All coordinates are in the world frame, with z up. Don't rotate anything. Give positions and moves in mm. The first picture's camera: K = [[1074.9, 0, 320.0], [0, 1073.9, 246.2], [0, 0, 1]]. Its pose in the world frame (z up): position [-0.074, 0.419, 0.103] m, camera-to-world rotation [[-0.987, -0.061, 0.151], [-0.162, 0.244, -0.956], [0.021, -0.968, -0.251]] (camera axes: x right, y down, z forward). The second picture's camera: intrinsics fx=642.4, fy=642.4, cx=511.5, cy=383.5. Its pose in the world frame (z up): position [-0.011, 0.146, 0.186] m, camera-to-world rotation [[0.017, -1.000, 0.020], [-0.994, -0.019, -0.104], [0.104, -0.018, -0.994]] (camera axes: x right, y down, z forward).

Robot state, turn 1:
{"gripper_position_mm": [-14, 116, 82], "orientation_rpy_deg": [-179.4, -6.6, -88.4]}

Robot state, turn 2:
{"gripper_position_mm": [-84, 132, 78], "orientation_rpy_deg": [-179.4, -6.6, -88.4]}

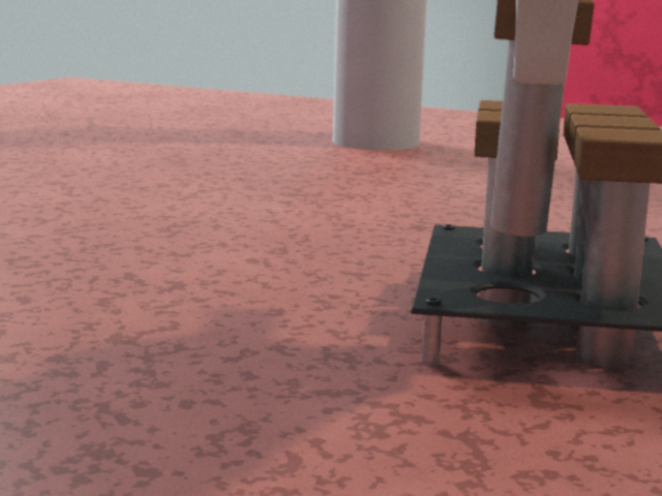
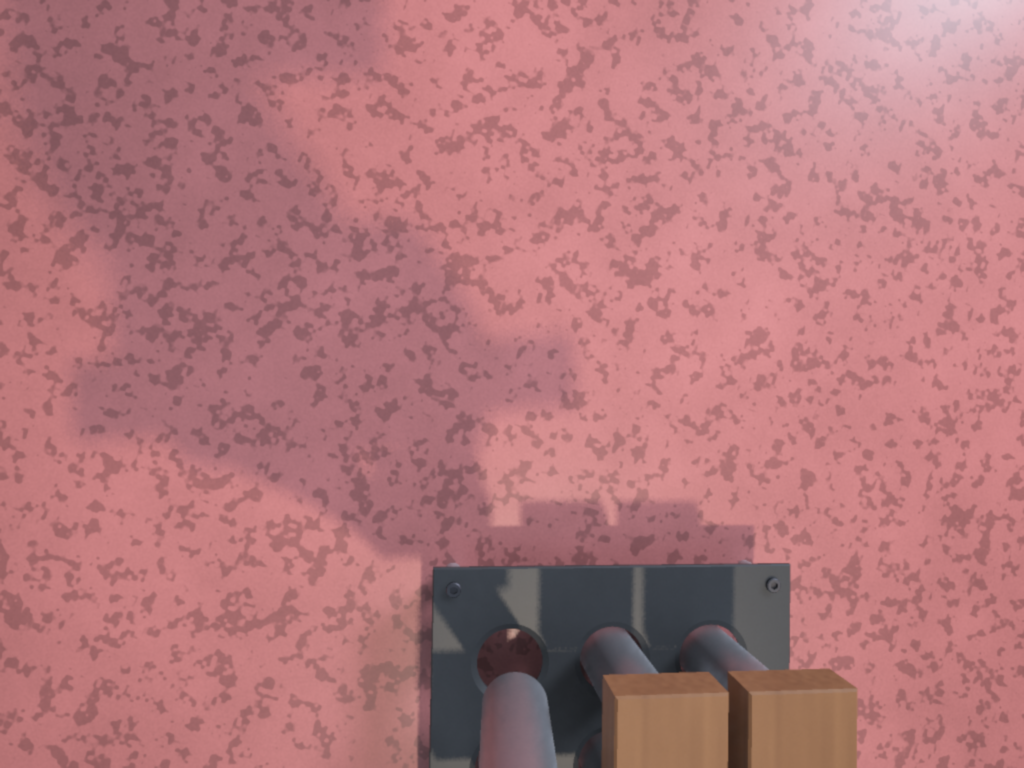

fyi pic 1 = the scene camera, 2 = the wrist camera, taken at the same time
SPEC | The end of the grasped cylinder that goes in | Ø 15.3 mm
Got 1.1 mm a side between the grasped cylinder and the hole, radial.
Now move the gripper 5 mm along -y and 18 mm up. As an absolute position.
[-84, 127, 96]
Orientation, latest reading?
[-179.4, -6.6, -88.4]
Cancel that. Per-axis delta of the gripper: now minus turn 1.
[-70, 16, -4]
